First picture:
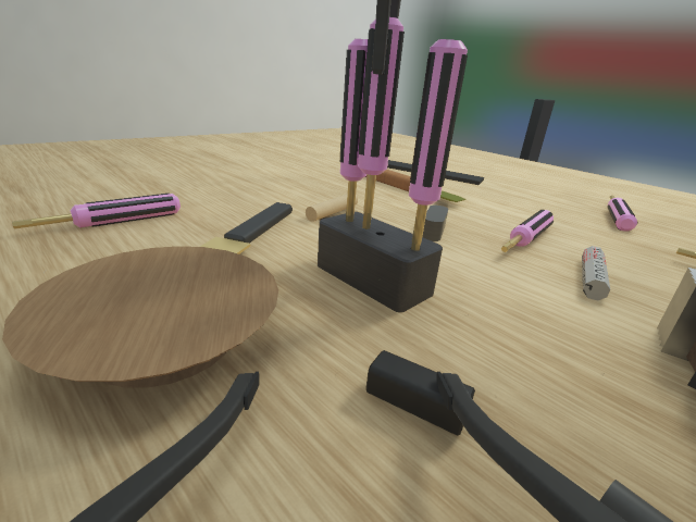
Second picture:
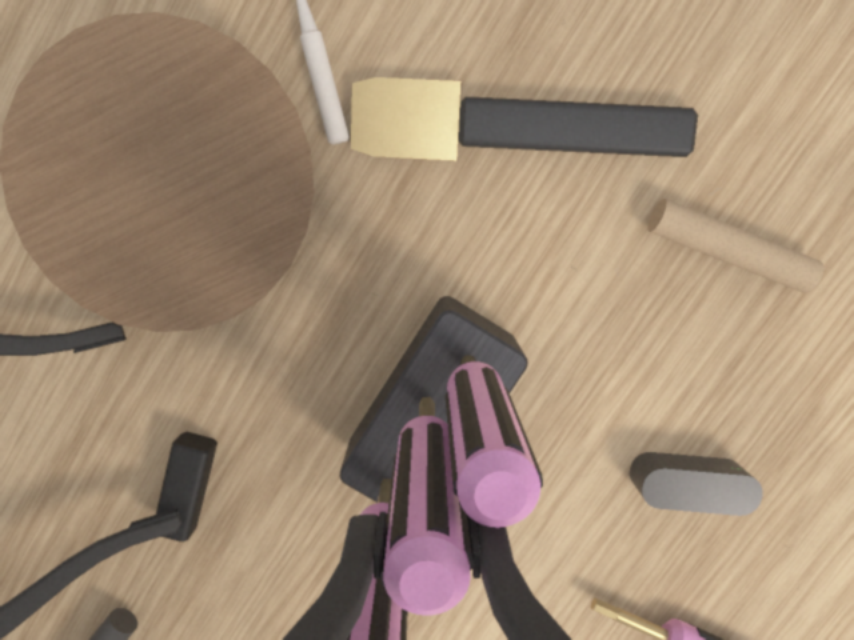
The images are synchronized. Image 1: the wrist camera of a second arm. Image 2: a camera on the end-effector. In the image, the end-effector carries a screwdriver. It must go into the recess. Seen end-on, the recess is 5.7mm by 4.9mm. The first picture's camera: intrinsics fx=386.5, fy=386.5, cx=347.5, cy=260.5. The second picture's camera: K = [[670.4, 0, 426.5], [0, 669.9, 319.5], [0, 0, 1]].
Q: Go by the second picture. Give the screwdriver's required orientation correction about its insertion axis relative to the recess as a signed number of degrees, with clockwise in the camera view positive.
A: 9°
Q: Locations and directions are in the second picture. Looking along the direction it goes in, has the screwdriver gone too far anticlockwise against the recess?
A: Yes
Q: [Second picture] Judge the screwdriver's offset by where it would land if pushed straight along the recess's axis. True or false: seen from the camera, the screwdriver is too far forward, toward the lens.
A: True
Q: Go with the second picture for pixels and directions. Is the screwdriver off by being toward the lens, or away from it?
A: Toward the lens, 8.4 mm.
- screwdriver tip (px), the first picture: (366, 227)
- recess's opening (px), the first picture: (380, 233)
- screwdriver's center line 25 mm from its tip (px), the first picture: (370, 185)
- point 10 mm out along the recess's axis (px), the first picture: (382, 217)
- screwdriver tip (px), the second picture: (427, 403)
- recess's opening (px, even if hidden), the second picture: (427, 425)
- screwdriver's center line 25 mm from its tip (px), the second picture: (427, 430)
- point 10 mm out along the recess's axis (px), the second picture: (427, 435)
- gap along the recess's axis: 2.2 mm
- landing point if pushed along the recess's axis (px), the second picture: (427, 401)
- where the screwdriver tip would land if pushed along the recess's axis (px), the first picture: (365, 231)
